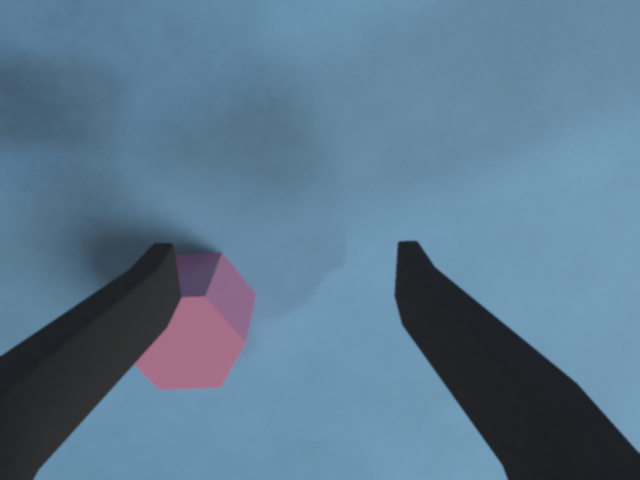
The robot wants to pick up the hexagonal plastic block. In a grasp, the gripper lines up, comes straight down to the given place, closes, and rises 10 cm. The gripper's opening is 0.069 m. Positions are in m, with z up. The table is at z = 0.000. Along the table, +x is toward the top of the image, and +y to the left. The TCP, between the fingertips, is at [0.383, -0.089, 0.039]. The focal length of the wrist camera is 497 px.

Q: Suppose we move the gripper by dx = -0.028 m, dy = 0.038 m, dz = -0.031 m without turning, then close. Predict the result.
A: It's held firmly, and lifts cleanly.

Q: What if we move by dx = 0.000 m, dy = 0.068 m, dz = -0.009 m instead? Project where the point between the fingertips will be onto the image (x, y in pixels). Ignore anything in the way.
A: [84, 257]

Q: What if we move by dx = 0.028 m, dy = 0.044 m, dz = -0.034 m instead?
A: [165, 156]
